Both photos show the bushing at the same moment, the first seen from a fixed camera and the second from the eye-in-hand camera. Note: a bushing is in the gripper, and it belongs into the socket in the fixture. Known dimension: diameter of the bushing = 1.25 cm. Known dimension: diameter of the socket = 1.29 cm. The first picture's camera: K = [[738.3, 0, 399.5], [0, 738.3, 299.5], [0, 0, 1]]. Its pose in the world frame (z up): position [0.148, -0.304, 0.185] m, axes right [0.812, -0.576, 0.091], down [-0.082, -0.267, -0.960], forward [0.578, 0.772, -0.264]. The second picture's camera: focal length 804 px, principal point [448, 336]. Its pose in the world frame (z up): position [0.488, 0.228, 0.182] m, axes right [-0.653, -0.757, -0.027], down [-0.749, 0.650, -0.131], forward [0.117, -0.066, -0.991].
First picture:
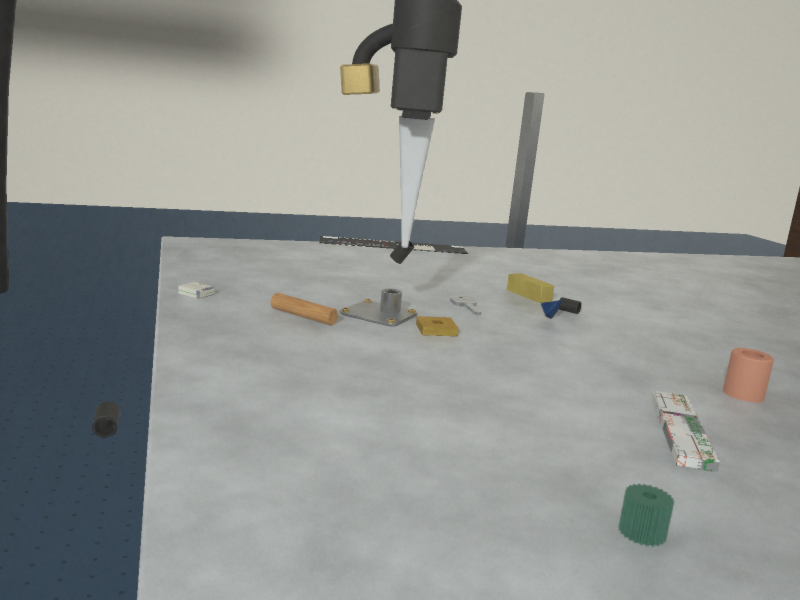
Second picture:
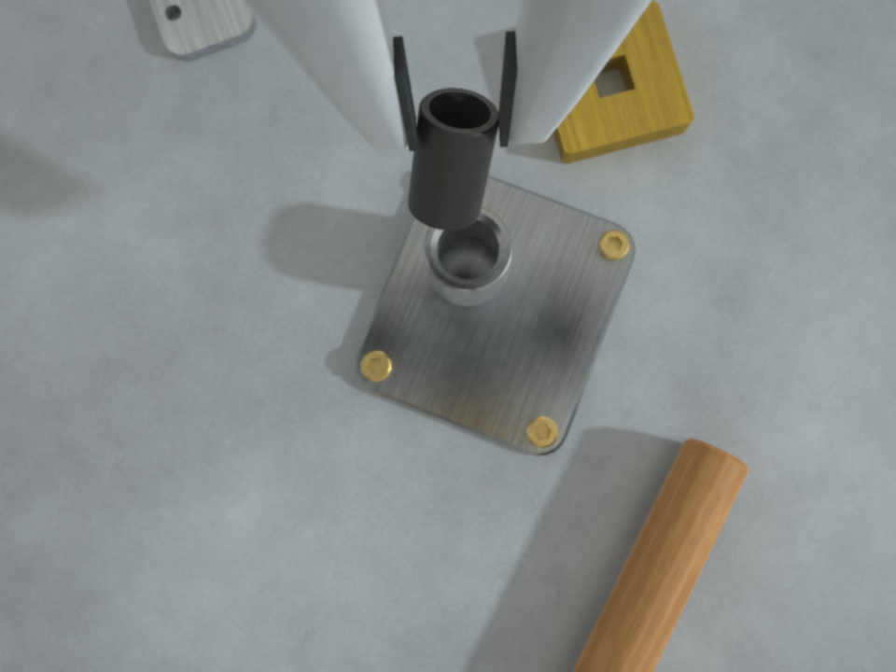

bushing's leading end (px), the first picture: [395, 258]
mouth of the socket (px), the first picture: [391, 291]
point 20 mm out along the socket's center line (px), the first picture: [394, 268]
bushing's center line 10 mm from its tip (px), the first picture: [402, 250]
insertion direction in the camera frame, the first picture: [-0.09, 0.96, 0.26]
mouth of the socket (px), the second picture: [468, 247]
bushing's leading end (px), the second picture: [444, 205]
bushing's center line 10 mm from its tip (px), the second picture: [452, 157]
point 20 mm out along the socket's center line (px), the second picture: [467, 220]
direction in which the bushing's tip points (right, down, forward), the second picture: [-0.13, 0.64, 0.76]
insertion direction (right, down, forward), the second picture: [0.03, 0.13, 0.99]
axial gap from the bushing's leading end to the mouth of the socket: 0.0281 m
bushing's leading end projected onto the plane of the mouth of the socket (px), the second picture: [448, 245]
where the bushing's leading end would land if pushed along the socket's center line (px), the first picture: [392, 290]
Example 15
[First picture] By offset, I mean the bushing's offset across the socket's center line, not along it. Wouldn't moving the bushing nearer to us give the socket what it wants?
Yes
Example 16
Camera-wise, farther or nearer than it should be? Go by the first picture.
Farther
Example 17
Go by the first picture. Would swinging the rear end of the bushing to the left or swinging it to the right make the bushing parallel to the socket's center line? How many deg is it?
31.4° left
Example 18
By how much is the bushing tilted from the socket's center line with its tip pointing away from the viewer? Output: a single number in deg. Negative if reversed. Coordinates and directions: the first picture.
13.1
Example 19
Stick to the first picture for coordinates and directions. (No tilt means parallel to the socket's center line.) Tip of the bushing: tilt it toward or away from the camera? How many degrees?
Toward, 13.1°
